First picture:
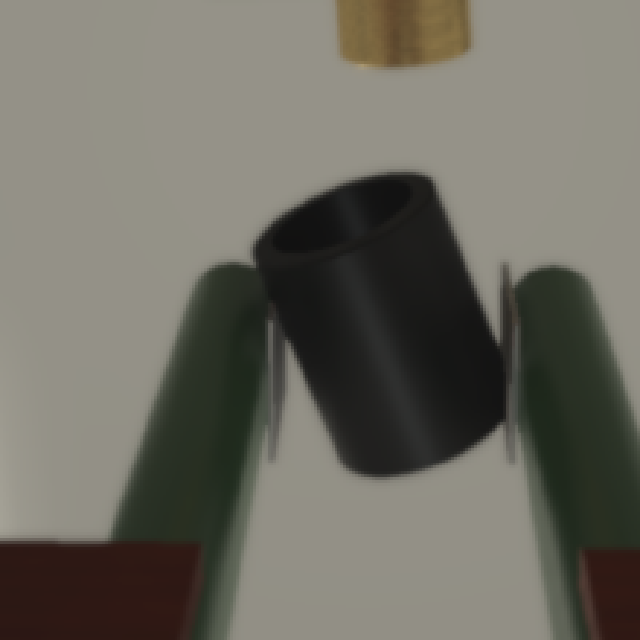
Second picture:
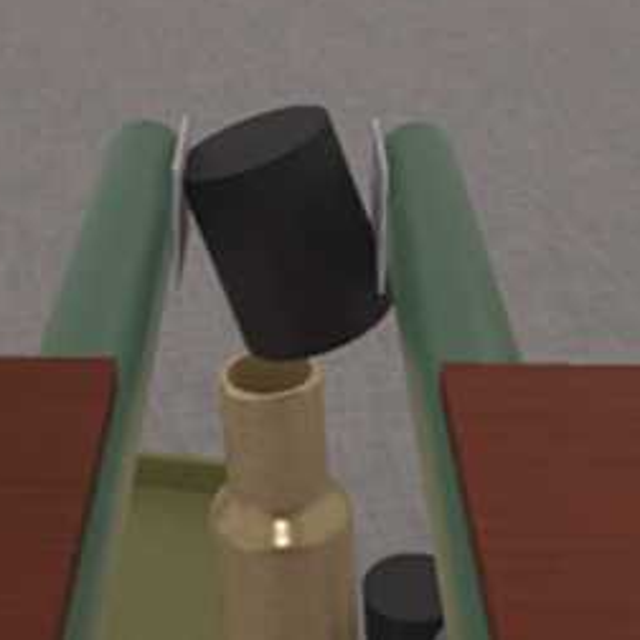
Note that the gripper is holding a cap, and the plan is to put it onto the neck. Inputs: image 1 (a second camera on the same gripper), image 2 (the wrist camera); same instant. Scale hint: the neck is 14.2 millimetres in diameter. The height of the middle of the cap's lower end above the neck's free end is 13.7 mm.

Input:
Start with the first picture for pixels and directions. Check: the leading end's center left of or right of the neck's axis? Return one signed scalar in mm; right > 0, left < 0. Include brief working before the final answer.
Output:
Leading end at (342, 215), neck at (406, 51)
Gap along the axis ≈ 13.7 mm
Pushed straight on, it lands at (330, 85)
Its miss has a component of 77.8 px left
Scale that way ≈ 9.76 px/mm
Offset = 77.8 / 9.76 = 8.0 mm
Answer: -8.0

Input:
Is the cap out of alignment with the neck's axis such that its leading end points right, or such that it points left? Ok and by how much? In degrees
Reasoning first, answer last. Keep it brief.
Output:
Leading end at (342, 215)
20 mm back along its center line: (410, 383)
If it were straight, that would be at (357, 396)
The difference has a component of 54.0 px right
At about 9.58 px/mm, that's 54.0 / 9.58 = 5.6 mm
Its tail end leans asin(5.6 / 20) = 16° that way, so its leading end points left
Answer: 16° left

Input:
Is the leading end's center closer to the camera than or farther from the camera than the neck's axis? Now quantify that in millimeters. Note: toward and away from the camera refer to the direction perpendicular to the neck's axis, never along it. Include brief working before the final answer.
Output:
The first picture: leading end at (342, 215), neck at (406, 51)
The second picture: leading end at (321, 317), neck at (269, 371)
Let g be the gap along the axis, d the offset away from the first picture's camera, and s the offset to the right in the first picture
s ≈ -8.0 mm
In the first picture it looks 16.1 mm out along the axis: 0.97 g - 0.24 d - 0.01 s = 16.1
In the second picture it looks 5.9 mm out along the axis: 0.87 g + 0.49 d + 0.04 s = 5.9
Solving: g = 13.7 mm, d = -11.6 mm
Answer: 11.6 mm closer
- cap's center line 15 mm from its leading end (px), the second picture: (279, 211)
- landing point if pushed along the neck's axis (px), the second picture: (328, 416)
